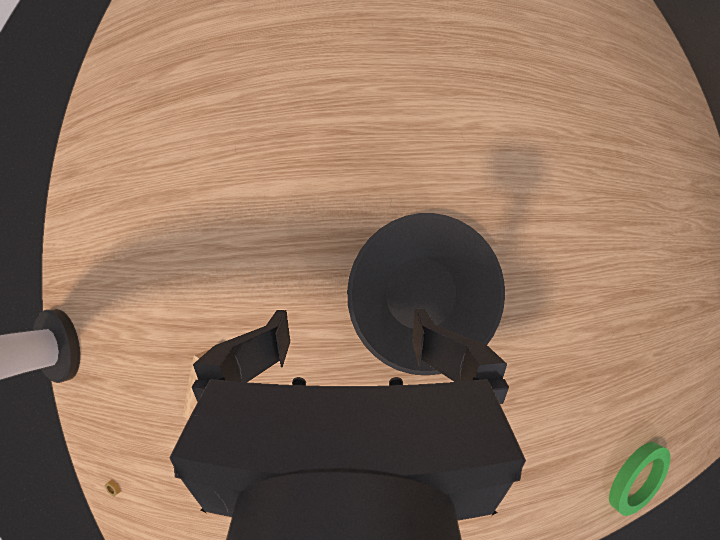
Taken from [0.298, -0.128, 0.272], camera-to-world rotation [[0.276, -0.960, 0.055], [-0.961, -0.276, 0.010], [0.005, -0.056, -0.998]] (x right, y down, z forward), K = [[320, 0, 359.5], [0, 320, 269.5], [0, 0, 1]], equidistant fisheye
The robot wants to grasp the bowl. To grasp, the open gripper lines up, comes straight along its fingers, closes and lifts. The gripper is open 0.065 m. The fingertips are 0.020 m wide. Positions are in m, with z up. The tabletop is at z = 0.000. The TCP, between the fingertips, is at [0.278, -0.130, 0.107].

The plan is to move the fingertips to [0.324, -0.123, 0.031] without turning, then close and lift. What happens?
It swings in the fingers, since they grip too far from its center of mass.
